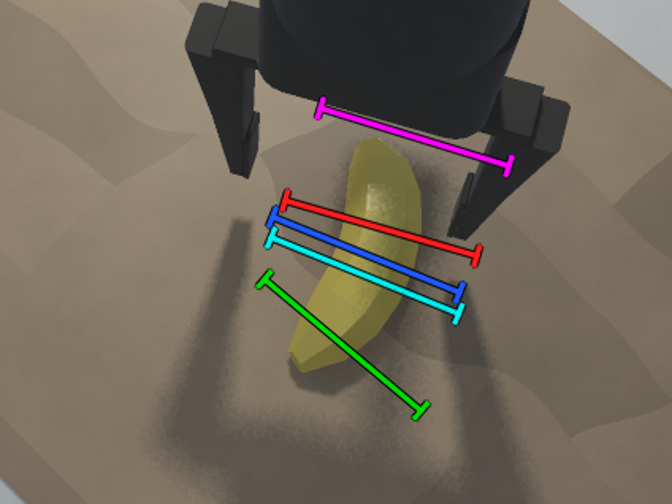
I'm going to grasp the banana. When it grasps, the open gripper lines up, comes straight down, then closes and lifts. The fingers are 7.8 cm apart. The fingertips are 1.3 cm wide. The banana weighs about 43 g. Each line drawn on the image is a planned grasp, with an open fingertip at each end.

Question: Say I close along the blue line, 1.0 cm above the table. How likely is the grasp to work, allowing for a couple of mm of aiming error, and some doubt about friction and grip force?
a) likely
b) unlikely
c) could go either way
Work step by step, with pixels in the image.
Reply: Open fingertips: (272, 216) and (459, 292)
Way in: clear.
The fingers overlap it by 1.6 cm from their tips.
Width at the pads: 3.0 cm
Once gripped, the pads press on it about 5° from head-on.
Weight: about 43 g
Center of mass: (366, 253), 0.3 cm horizontally from the middle of where it's gripped
The pads can hold that.
Answer: a
